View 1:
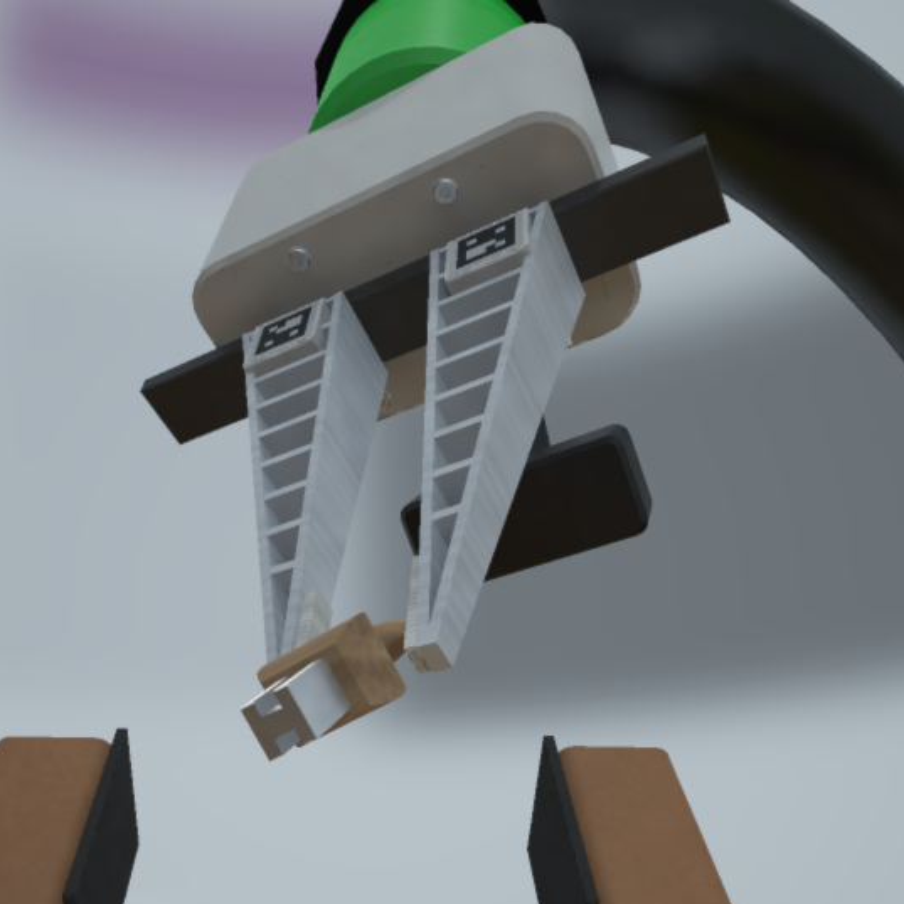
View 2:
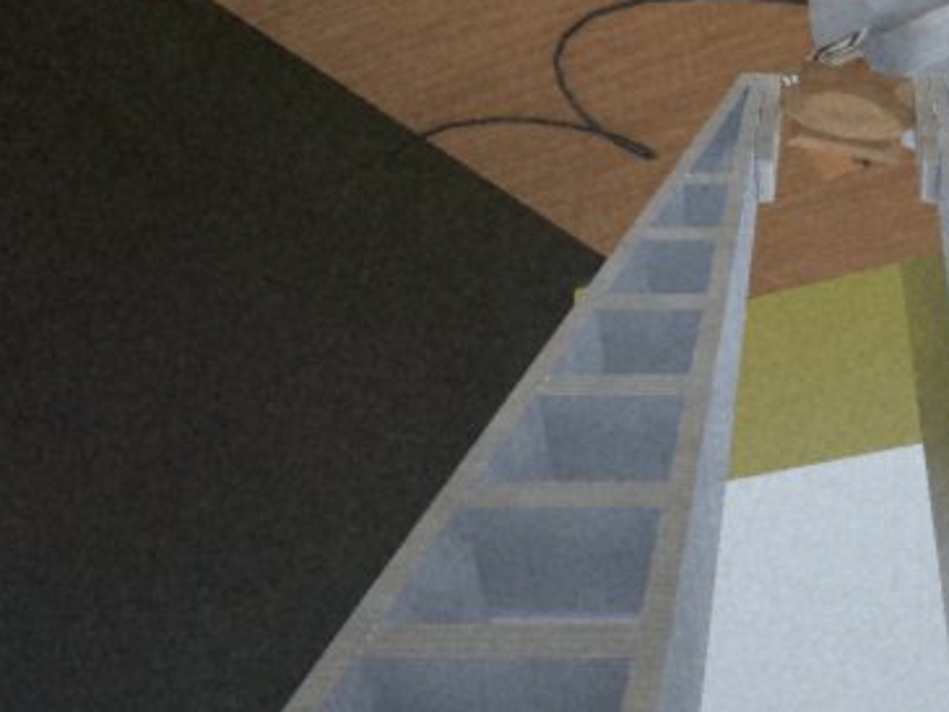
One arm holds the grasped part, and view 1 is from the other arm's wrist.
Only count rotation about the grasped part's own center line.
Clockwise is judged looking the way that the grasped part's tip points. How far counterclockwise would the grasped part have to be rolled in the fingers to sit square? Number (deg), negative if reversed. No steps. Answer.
+11
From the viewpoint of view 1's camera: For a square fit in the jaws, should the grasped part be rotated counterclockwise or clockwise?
clockwise
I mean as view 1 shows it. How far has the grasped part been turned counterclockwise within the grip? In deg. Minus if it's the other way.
+11
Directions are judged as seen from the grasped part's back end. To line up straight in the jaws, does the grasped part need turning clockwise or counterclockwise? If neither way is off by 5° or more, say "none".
counterclockwise
